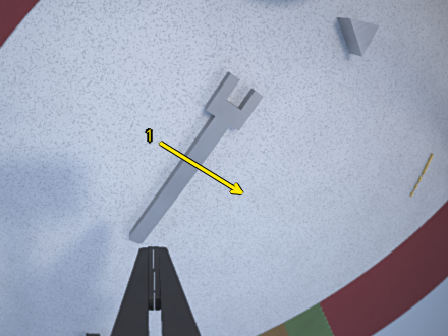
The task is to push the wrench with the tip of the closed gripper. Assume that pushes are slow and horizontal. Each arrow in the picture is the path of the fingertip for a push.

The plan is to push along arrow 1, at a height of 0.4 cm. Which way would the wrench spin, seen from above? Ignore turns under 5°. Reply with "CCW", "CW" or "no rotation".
CW
